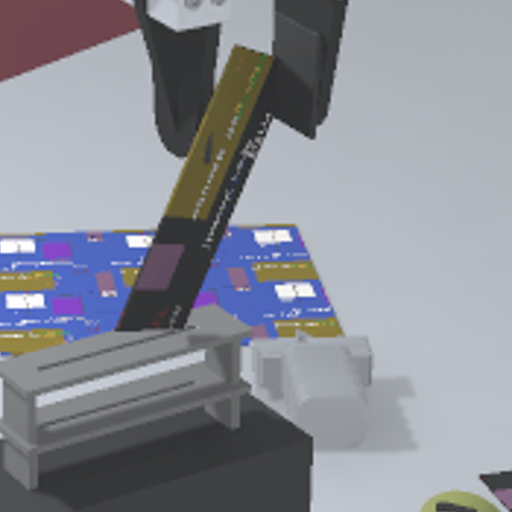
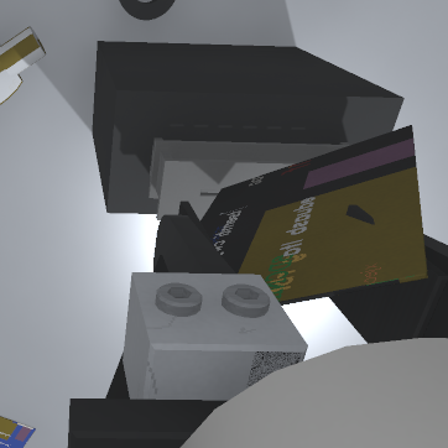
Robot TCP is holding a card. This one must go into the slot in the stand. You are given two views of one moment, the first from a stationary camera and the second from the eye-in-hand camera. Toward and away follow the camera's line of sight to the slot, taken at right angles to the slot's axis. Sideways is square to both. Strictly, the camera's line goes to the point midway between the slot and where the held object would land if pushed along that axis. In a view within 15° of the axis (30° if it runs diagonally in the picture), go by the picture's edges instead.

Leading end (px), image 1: (150, 330)
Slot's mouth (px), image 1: (118, 347)
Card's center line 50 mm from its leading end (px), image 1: (217, 170)
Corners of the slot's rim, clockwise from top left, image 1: (38, 367), (193, 325), (196, 327), (41, 370)
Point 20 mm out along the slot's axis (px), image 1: (118, 286)
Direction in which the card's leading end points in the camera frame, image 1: [-0.37, 0.92, 0.13]
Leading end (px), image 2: (307, 160)
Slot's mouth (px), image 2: (282, 194)
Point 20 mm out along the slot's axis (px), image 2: (305, 220)
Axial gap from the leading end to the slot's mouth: 12.2 mm
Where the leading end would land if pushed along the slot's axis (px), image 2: (293, 147)
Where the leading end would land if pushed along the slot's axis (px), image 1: (149, 367)
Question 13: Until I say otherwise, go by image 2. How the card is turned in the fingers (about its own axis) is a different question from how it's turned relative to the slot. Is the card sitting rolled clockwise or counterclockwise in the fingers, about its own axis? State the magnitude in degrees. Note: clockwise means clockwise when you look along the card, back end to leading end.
Counterclockwise, 32°
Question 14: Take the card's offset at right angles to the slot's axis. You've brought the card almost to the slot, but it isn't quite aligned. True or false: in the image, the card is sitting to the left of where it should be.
False
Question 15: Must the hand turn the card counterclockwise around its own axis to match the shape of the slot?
No
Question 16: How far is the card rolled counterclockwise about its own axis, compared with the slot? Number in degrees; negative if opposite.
32
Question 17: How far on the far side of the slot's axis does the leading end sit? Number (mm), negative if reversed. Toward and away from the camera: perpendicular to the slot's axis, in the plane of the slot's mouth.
-10.6
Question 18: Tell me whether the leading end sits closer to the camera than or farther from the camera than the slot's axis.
Closer
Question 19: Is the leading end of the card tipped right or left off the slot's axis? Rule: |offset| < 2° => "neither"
Right
